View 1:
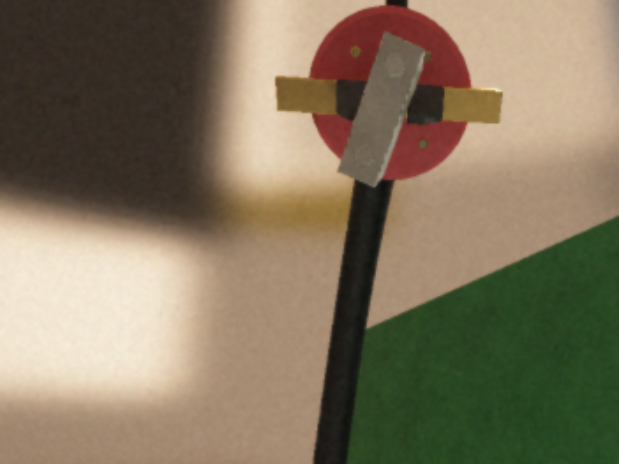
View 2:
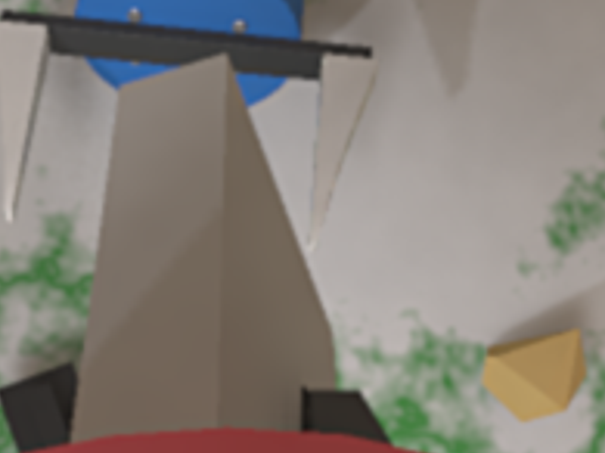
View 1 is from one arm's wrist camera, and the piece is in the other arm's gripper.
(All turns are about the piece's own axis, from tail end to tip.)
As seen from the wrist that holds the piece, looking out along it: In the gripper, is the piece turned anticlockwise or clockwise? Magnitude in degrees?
19 deg anticlockwise
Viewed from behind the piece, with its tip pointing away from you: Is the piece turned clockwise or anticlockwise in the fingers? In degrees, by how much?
19 deg anticlockwise
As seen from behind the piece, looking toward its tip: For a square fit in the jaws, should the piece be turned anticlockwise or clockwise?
clockwise
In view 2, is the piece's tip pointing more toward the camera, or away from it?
away
